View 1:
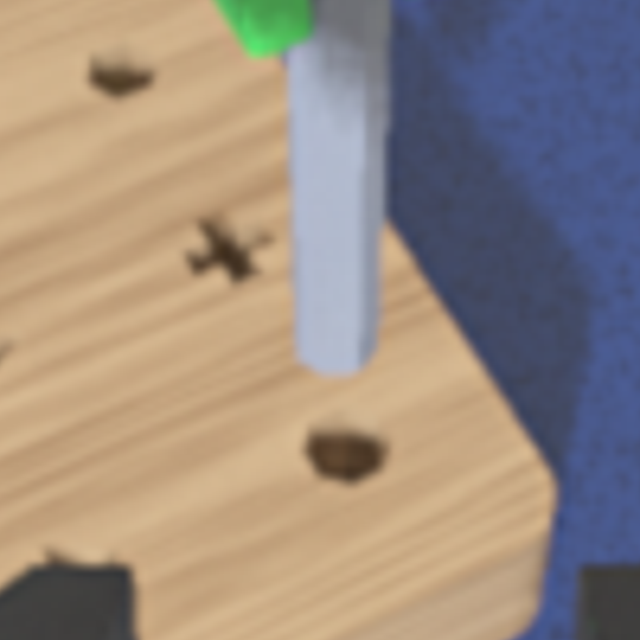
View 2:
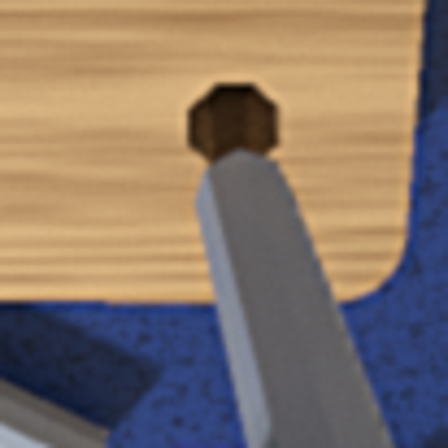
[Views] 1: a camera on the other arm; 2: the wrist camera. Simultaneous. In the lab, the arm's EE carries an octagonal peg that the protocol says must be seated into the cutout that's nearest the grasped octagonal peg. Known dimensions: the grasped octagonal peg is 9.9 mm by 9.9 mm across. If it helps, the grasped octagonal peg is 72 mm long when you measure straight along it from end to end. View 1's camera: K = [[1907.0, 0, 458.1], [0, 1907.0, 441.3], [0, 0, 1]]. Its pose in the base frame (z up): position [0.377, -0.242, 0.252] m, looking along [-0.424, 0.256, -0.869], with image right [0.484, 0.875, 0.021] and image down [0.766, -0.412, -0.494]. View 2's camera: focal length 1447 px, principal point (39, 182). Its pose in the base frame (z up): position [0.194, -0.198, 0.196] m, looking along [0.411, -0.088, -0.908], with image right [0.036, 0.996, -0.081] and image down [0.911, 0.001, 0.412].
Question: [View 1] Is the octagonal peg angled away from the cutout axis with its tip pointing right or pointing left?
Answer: Left
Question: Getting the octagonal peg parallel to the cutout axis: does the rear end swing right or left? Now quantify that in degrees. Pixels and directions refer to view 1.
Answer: 2.3° left
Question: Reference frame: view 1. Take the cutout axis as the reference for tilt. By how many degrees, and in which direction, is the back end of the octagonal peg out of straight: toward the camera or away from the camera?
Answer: 4.2°, away from the camera
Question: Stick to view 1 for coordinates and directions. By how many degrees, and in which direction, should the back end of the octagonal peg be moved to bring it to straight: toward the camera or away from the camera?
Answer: 4.2°, toward the camera
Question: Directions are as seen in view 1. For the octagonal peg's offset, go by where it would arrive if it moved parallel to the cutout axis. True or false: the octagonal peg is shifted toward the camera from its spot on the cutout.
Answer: False
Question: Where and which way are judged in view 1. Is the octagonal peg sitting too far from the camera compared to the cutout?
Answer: Yes
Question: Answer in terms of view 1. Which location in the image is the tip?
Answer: (336, 342)
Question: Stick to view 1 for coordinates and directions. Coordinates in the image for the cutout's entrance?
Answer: (347, 445)
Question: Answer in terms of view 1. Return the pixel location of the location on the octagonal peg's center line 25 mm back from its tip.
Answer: (336, 210)
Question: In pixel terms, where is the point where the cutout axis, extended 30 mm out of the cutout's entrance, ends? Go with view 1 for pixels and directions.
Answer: (340, 323)
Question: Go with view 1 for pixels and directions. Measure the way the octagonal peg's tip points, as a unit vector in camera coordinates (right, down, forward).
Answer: [-0.05, 0.56, 0.83]
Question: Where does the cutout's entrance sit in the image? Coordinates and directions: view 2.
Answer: (233, 126)
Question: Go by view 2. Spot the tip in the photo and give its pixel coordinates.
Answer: (243, 195)
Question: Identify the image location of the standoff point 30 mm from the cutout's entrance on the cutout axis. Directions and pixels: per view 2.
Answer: (245, 234)
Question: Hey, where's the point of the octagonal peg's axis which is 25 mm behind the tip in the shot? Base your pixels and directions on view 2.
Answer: (274, 296)
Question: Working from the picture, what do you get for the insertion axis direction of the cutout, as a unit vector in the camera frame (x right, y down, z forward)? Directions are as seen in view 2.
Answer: [0.08, -0.41, 0.91]
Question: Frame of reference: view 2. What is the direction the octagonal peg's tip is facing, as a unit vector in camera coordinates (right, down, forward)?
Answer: [0.02, -0.37, 0.93]
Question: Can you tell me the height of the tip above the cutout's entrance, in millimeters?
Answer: 24
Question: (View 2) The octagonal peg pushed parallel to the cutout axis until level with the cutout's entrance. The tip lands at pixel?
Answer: (234, 115)
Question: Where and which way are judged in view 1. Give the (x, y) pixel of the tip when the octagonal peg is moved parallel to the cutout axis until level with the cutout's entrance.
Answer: (342, 436)
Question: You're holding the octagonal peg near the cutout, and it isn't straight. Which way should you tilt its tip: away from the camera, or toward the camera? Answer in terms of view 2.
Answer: toward
